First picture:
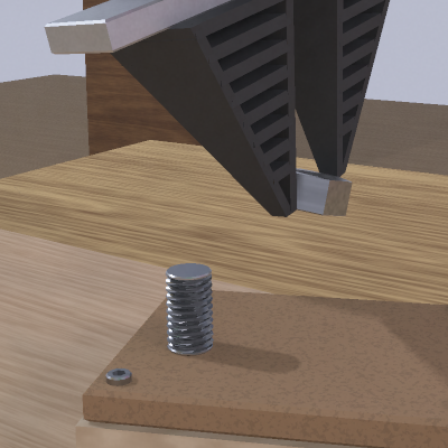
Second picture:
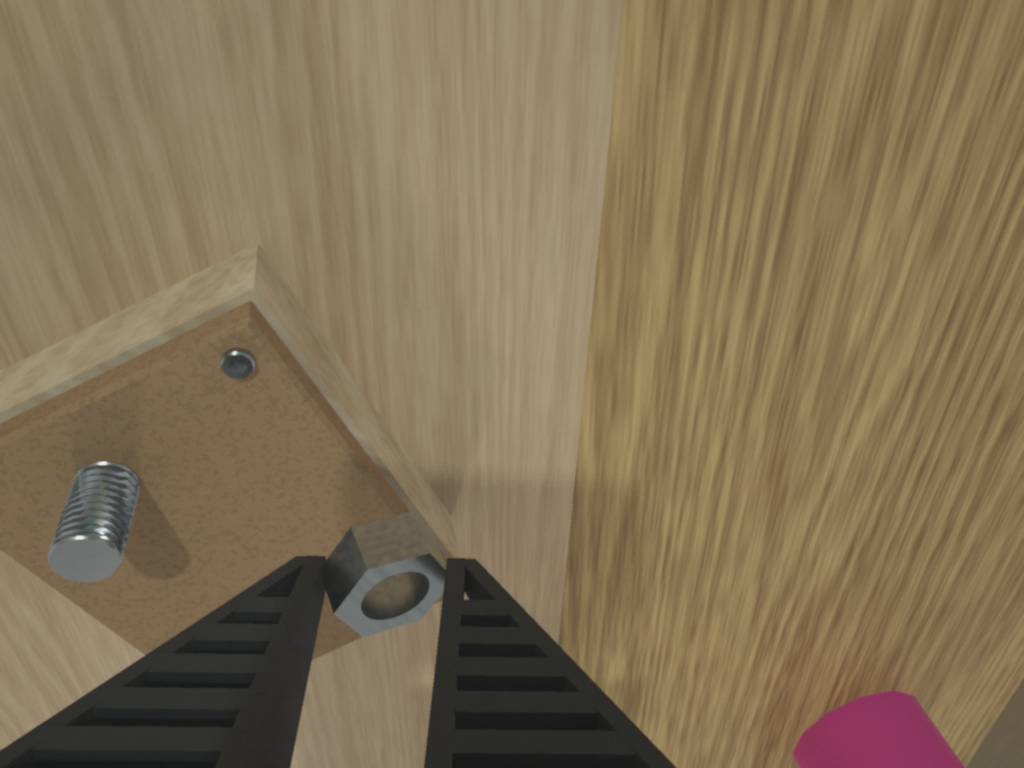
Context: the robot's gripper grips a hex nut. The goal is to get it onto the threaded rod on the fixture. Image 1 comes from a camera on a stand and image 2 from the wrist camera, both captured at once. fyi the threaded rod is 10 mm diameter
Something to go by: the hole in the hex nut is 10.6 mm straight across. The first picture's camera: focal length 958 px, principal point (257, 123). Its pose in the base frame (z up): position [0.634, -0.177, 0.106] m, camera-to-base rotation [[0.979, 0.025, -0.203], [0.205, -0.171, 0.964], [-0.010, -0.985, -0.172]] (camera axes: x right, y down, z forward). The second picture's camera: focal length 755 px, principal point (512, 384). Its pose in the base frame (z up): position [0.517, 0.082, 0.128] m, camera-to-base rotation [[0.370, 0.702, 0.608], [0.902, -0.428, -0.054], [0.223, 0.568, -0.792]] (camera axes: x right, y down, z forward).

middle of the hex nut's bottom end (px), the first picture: (308, 208)
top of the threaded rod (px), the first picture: (188, 270)
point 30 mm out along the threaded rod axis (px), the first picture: (185, 129)
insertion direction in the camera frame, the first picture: [0.01, 0.99, 0.17]
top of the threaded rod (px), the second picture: (84, 561)
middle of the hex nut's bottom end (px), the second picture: (378, 553)
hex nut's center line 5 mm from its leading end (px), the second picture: (388, 577)
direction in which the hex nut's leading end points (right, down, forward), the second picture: [-0.43, -0.60, 0.68]
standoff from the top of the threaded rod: 4 mm
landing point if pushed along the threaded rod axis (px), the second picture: (375, 532)
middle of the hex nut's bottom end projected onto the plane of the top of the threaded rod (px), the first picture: (308, 225)
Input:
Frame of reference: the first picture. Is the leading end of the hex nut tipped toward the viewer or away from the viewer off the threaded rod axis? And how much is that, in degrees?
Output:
toward, 7°
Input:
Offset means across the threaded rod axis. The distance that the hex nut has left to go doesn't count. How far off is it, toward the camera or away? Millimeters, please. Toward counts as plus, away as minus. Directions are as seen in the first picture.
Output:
-32 mm
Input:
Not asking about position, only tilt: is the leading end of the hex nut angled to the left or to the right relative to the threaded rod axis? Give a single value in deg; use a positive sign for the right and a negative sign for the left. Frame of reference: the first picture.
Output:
-12
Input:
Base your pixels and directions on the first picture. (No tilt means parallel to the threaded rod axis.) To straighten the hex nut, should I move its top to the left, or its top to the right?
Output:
Top to the left
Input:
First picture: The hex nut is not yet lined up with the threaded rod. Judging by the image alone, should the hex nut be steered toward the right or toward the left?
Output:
Toward the left
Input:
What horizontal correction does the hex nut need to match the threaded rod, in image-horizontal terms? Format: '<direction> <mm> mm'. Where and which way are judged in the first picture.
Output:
left 27 mm
